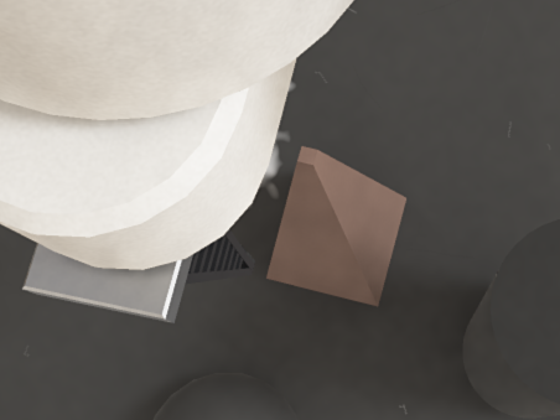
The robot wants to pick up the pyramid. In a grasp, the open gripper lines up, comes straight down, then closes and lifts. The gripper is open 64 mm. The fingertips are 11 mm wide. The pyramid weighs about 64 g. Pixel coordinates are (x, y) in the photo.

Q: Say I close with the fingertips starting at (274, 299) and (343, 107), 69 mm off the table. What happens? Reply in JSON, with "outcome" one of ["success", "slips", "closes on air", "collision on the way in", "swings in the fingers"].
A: {"outcome": "success"}
